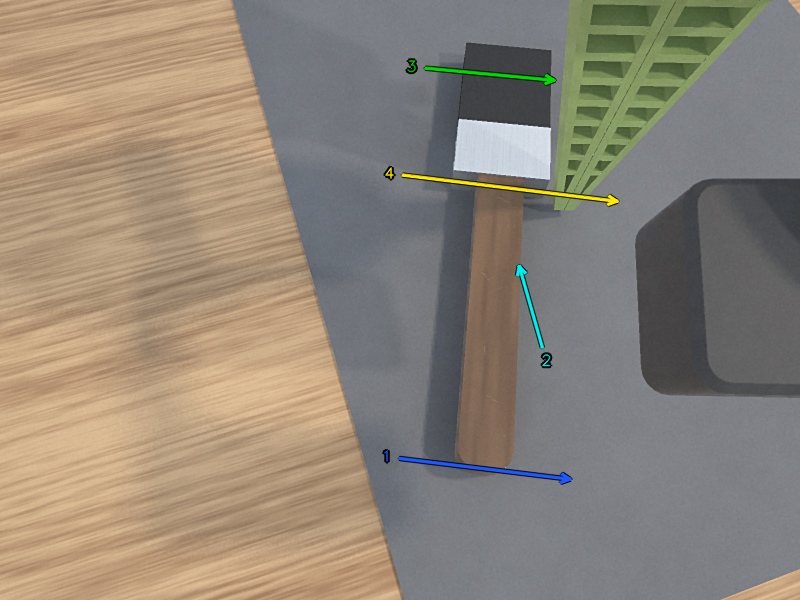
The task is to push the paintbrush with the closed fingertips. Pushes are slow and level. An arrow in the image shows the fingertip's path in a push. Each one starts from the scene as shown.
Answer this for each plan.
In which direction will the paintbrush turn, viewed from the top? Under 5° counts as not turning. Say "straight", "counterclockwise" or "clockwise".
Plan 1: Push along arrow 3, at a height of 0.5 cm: clockwise
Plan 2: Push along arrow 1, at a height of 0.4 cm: counterclockwise
